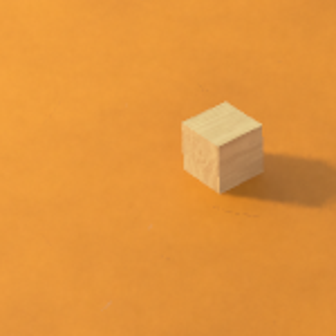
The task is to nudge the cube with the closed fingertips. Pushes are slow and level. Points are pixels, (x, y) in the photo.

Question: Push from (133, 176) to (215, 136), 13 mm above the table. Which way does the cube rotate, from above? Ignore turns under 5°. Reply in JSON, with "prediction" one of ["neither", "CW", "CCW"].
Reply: {"prediction": "CW"}
